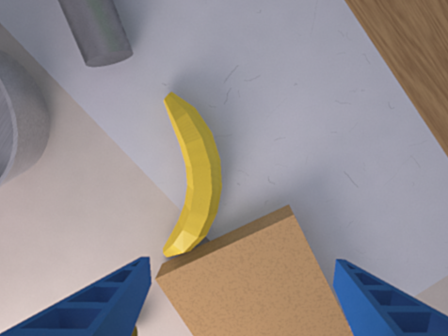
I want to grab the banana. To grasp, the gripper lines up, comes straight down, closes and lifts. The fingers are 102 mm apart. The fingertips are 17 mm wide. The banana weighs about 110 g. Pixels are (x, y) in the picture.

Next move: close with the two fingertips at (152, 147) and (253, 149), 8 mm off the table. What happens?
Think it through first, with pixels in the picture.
Way in: clear.
The fingers overlap it by 22 mm from their tips.
Width at the pads: 40 mm
Once gripped, the pads press on it head-on.
Weight: about 110 g
Center of mass: (195, 185), 38 mm horizontally from the middle of where it's gripped
The pads can hold that.
Answer: It's held firmly, and lifts cleanly.
